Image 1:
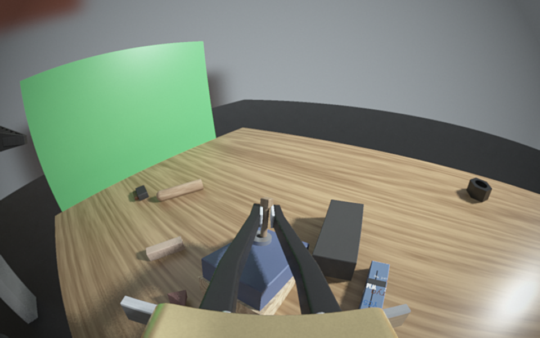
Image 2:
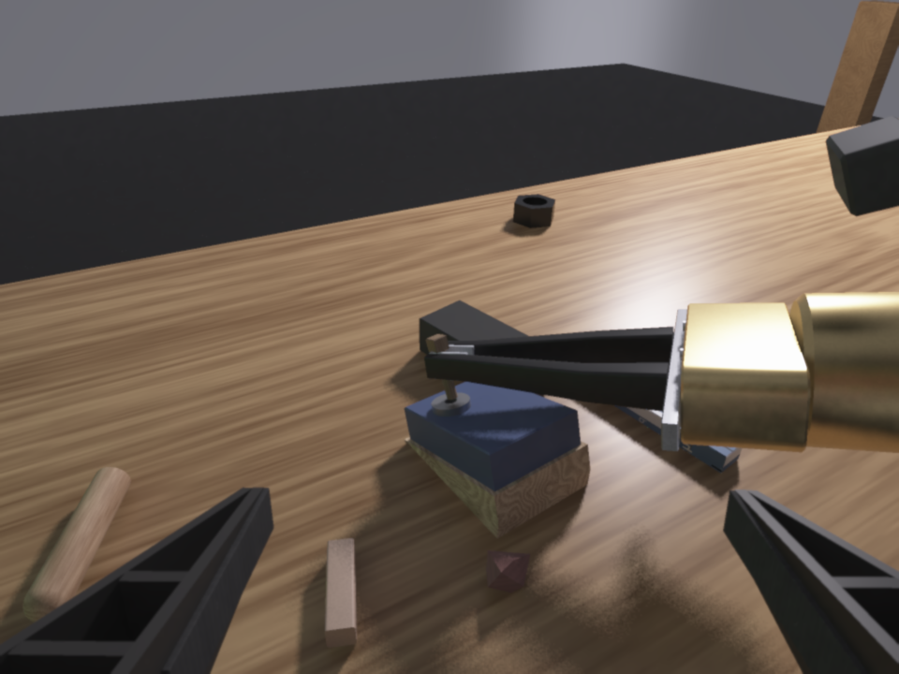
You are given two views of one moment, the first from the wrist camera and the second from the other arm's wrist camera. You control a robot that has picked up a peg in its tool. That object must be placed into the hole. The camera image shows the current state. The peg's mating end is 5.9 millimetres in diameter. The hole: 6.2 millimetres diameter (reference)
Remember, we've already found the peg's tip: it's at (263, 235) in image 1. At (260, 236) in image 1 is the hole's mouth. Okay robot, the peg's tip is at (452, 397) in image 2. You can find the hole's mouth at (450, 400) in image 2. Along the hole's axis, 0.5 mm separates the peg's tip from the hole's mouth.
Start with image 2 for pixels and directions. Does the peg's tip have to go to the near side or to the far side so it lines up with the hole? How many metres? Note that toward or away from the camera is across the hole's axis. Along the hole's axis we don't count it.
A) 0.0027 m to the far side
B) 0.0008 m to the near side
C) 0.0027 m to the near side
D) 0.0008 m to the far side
C
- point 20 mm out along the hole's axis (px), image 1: (261, 215)

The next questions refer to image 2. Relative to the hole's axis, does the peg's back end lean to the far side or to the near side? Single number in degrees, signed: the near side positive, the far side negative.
-3.6

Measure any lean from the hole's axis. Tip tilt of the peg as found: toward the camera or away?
As found, the tip is tilted 3.6° toward the camera.
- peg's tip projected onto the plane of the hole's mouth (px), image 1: (263, 236)
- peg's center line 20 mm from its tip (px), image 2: (442, 363)
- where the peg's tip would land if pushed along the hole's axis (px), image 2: (452, 398)
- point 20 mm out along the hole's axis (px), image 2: (444, 366)

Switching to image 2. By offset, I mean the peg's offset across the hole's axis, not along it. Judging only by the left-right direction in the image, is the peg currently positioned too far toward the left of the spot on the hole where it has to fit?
No

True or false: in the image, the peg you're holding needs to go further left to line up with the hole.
True
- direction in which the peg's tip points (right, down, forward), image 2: [0.25, 0.93, 0.25]

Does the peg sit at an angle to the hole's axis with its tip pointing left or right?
right

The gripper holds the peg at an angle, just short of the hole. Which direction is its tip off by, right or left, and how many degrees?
Right, 5.2 degrees

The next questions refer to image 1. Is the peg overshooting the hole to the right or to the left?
right

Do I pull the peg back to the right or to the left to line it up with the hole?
left

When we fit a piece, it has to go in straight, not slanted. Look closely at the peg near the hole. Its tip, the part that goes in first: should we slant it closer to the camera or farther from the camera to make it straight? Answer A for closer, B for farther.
B
